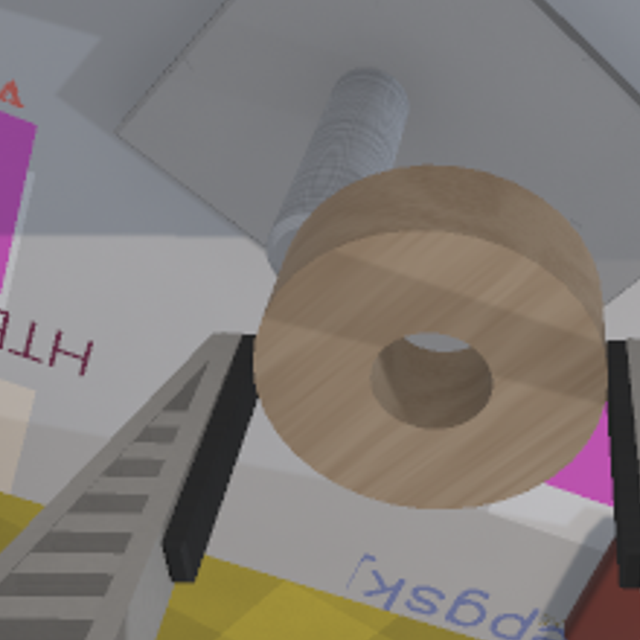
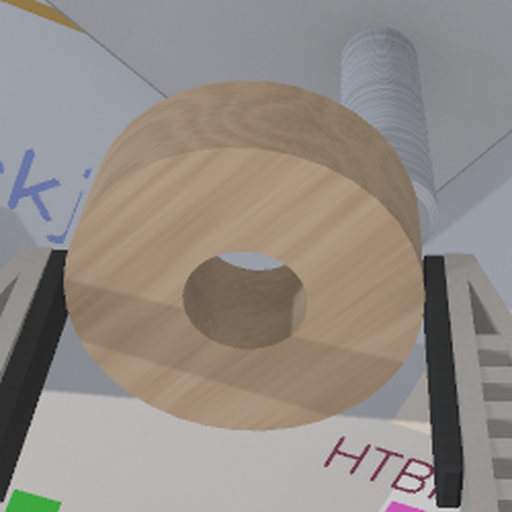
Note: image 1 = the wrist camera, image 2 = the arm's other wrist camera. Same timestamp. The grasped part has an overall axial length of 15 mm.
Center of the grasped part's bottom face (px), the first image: (442, 307)
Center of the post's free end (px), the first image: (313, 260)
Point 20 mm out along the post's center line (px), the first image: (279, 354)
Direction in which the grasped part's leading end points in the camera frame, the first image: [0.00, -0.56, 0.83]
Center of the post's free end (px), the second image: (390, 222)
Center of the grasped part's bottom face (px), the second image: (256, 224)
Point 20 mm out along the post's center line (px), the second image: (397, 317)
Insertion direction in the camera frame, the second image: [-0.02, -0.55, 0.84]
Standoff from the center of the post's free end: 5.3 mm
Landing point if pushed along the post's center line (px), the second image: (258, 201)
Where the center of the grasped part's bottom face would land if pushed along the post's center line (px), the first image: (446, 283)
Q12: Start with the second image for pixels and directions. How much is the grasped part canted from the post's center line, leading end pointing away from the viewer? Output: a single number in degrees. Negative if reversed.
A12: -1
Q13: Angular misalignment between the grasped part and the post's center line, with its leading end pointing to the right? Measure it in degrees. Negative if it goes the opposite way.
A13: 1
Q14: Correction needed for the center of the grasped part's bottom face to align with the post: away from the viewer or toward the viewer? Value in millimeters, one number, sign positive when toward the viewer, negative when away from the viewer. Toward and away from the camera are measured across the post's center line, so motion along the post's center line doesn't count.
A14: -2.9
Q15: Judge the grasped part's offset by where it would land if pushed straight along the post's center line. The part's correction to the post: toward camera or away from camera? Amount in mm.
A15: Away from camera, 2.9 mm.
